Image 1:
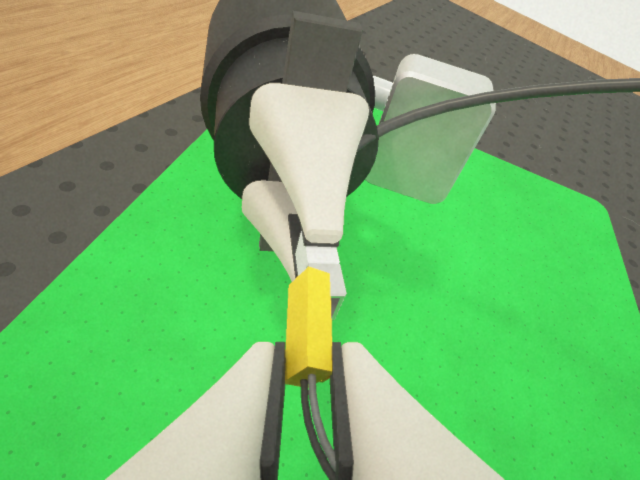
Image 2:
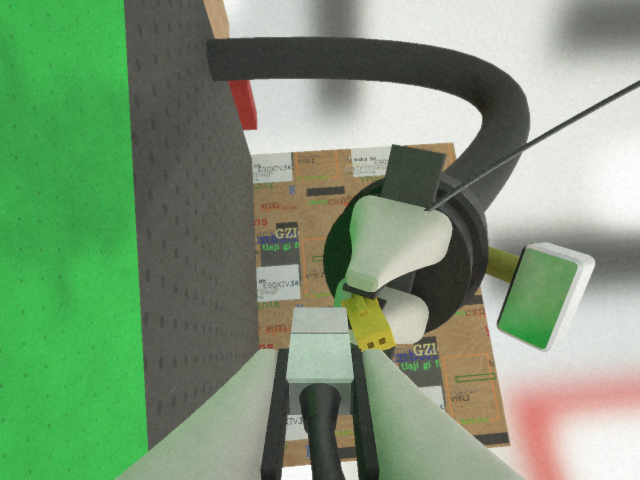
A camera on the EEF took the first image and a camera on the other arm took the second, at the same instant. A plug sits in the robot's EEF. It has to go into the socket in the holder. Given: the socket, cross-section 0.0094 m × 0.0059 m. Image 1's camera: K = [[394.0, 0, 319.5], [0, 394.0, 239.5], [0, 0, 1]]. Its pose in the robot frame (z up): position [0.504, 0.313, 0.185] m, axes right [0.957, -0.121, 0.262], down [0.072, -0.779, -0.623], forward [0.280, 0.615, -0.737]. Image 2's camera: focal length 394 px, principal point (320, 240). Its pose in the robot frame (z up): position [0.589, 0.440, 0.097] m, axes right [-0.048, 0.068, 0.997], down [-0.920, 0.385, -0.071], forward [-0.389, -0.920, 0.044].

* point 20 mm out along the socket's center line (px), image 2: (319, 281)
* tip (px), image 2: (376, 343)
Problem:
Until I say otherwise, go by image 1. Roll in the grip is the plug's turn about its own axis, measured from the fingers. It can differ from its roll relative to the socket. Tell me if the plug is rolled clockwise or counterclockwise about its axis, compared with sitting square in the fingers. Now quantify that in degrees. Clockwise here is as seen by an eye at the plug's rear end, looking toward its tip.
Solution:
29° clockwise
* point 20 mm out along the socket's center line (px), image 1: (337, 384)
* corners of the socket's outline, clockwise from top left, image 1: (317, 297), (340, 298), (331, 318), (310, 318)
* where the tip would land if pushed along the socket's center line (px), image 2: (377, 346)
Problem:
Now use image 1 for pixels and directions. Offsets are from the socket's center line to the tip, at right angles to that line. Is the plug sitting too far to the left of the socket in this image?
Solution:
Yes
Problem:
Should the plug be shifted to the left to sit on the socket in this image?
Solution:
No
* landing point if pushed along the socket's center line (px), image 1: (308, 274)
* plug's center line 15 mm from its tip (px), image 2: (364, 315)
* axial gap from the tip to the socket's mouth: 1.1 mm
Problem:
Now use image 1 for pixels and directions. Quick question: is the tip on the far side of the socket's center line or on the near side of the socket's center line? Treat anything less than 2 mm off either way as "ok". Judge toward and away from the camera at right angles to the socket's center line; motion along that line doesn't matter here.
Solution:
near side
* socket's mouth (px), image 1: (324, 308)
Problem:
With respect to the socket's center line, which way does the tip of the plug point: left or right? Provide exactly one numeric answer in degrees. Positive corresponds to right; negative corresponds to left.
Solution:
8
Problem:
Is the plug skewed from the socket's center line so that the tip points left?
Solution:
no
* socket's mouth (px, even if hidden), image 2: (319, 322)
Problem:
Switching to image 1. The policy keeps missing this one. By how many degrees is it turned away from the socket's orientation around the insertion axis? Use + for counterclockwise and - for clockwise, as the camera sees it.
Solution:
-19°
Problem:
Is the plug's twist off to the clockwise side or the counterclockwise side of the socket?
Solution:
clockwise
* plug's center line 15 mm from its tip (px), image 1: (308, 341)
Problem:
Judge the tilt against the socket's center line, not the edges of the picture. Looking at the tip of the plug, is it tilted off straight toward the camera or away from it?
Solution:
Toward
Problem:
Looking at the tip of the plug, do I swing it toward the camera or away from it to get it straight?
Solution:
Away
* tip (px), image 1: (309, 278)
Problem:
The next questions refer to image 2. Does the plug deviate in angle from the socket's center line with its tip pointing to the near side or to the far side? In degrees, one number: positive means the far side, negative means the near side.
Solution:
-6
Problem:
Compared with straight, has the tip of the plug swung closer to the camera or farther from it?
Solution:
closer
